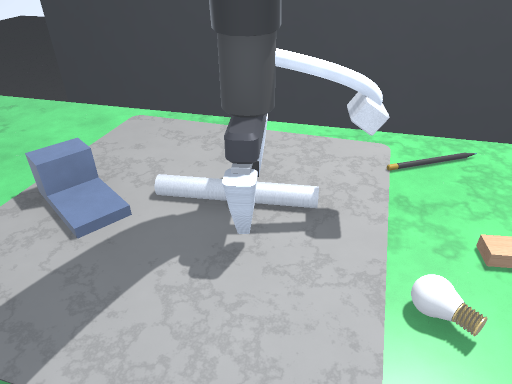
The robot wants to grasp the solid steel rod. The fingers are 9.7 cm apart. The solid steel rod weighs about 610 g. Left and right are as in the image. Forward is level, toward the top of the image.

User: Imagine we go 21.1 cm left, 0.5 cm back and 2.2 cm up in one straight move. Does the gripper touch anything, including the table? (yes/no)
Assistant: yes
